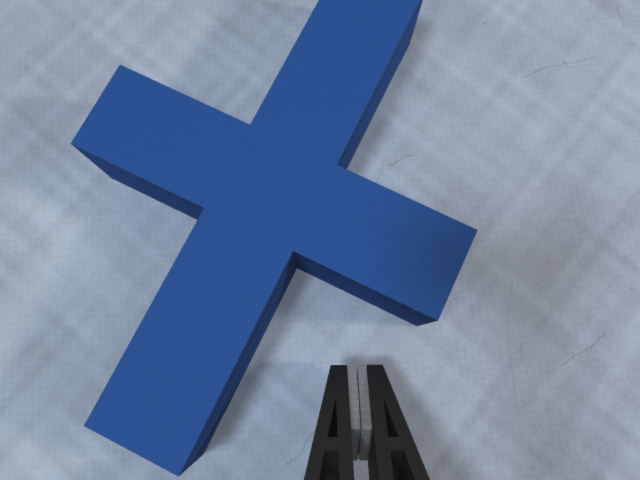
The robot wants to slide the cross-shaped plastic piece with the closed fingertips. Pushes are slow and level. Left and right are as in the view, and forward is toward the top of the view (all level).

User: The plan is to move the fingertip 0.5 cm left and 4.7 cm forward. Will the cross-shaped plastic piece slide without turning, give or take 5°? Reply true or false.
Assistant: false

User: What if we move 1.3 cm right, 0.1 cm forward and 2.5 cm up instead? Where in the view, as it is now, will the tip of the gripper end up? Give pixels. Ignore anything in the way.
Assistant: [422, 386]
